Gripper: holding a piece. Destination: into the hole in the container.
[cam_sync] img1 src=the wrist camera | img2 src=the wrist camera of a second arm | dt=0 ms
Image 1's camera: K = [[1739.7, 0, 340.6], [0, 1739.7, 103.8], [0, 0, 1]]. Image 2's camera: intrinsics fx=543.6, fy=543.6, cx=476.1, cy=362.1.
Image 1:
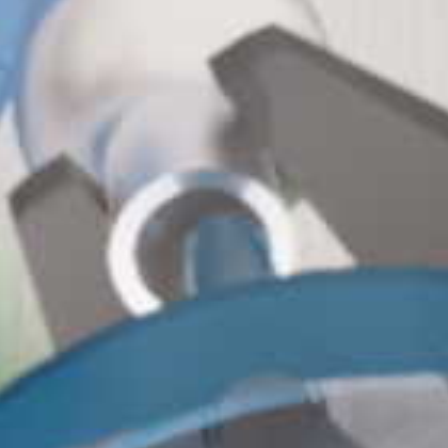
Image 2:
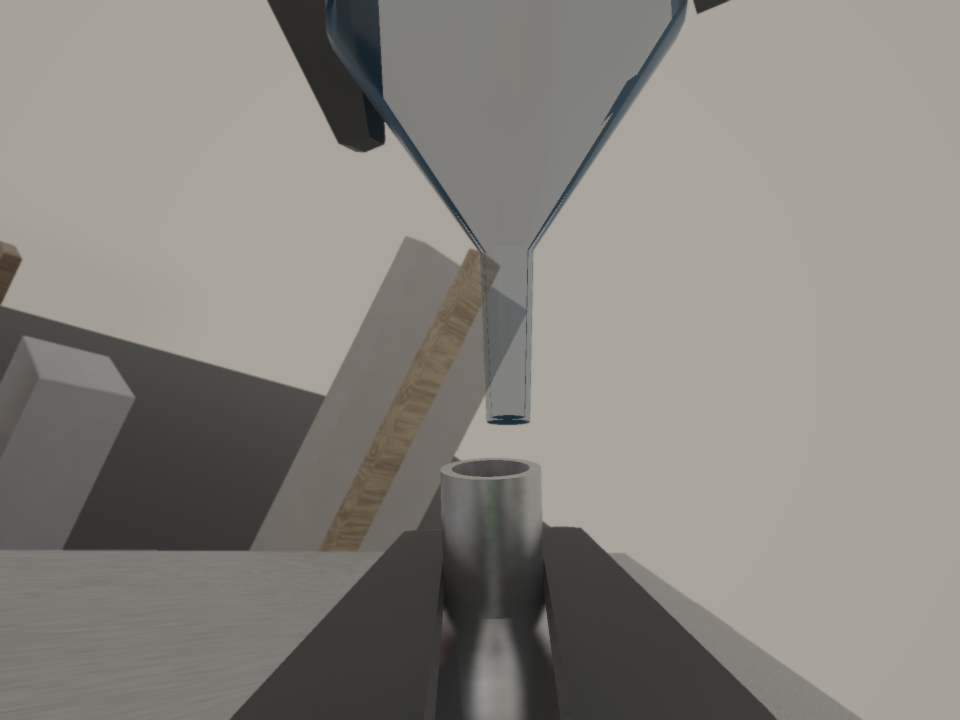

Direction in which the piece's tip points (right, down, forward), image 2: [0.02, 1.00, 0.03]
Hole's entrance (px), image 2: (490, 467)
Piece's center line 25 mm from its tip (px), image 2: (506, 267)
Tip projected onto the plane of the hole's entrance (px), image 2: (509, 464)
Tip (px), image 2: (508, 422)
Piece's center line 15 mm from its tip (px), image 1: (245, 334)

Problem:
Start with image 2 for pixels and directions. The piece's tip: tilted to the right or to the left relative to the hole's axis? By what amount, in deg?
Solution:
0.7 deg left

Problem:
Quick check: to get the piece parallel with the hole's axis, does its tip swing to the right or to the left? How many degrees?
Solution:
0.7 deg right
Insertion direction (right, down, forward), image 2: [0.03, 1.00, 0.02]
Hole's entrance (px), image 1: (202, 252)
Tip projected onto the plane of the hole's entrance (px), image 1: (219, 216)
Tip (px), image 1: (226, 250)
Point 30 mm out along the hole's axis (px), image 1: (232, 430)

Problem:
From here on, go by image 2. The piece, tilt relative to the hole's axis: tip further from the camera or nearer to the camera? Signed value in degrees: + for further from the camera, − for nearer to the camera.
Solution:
0.3

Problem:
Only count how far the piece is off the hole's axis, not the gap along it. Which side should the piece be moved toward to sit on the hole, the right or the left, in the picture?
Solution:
left

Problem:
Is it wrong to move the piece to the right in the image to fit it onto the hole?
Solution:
Yes

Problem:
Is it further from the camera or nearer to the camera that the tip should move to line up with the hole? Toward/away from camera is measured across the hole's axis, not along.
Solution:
Nearer
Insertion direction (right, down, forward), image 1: [-0.14, -0.35, 0.93]
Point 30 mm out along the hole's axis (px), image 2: (485, 279)
